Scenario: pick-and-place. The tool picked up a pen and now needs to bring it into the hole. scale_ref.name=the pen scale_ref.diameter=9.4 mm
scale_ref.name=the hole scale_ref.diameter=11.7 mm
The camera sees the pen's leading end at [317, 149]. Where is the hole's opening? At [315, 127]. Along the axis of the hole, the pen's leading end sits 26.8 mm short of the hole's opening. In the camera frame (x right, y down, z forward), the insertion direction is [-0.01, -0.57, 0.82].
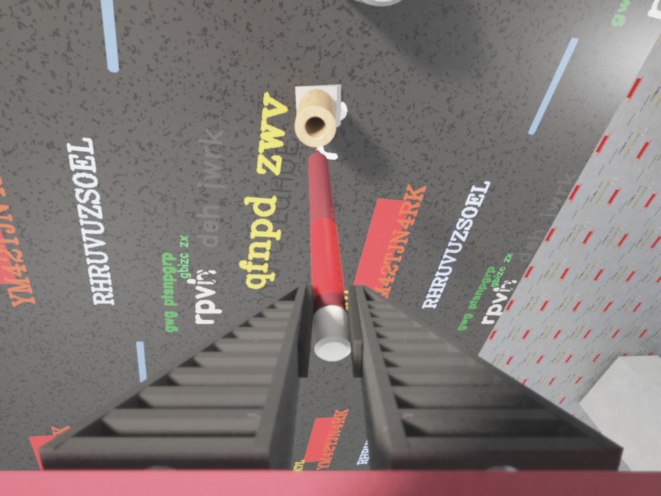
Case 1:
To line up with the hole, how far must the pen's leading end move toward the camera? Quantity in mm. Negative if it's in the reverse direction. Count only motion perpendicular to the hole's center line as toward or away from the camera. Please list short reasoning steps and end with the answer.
Leading end at [317, 149], hole at [315, 127]
Gap along the axis ≈ 26.8 mm
Pushed straight in, it lands at [317, 131]
Its miss has a component of 3.7 px away from the camera
Scale that way ≈ 1.79 px/mm
Offset = 3.7 / 1.79 = 2.1 mm
=> 2.1
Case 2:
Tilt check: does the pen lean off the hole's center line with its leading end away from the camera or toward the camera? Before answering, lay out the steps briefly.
If it were straight, the pen would be seen about 21° from end-on
It's seen about 23° from end-on
Its rear end leans 23 - 21 = 2° away from the camera, so its leading end points toward the camera
=> toward
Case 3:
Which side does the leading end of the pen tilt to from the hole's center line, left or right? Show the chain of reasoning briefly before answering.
Leading end at [317, 149]
50 mm back along its center line: [321, 200]
If it were straight, that would be at [315, 196]
The difference has a component of 5.8 px right
At about 2.52 px/mm, that's 5.8 / 2.52 = 2.3 mm
Its rear end leans asin(2.3 / 50) = 3° that way, so its leading end points left
=> left
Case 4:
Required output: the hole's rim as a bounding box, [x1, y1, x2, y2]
[304, 117, 326, 138]
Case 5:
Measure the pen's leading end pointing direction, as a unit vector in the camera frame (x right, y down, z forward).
[-0.06, -0.60, 0.79]
